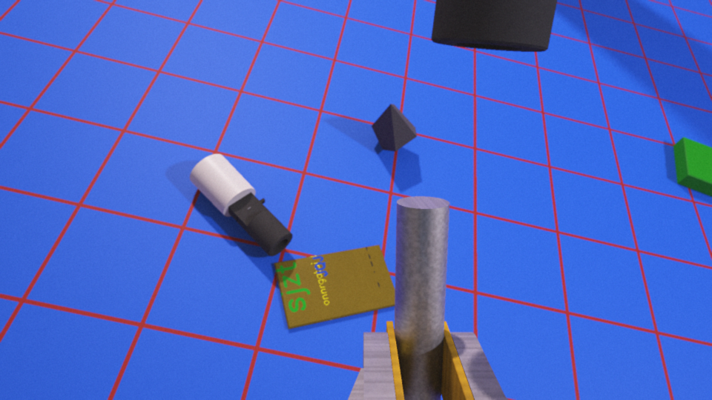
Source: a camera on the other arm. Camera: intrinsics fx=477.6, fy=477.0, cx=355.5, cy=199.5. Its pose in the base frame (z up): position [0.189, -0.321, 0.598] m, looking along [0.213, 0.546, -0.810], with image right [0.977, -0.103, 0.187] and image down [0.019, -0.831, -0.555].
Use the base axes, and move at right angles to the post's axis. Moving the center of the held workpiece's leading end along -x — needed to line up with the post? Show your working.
Move right ≈ -8.4 mm, along [0.92, -0.24, 0.32]
Move to the far side ≈ 2.7 mm, along [0.39, 0.69, -0.61]
x: -8.4 × 0.92 + 2.7 × 0.39 = -6.7 mm
So: Yes

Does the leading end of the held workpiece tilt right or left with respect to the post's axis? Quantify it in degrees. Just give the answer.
6 degrees left

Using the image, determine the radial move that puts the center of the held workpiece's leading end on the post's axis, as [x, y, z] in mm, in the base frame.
[-6.7, 3.9, -4.3]

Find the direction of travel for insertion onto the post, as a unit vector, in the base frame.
[0.07, -0.68, -0.73]

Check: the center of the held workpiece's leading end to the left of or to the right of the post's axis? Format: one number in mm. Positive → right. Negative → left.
+8.4

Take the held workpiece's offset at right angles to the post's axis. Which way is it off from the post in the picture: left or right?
Right

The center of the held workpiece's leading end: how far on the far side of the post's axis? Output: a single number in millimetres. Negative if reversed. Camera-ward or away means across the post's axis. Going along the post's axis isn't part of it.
-2.7

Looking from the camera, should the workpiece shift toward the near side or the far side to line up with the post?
Far side

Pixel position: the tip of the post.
(423, 202)

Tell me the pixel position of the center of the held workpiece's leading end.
(487, 46)

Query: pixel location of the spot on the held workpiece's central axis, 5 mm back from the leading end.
(493, 8)

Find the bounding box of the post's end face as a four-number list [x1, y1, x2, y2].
[396, 196, 449, 208]

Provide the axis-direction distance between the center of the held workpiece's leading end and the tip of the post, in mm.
23.4

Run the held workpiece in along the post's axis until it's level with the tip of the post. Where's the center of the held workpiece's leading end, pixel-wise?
(478, 208)
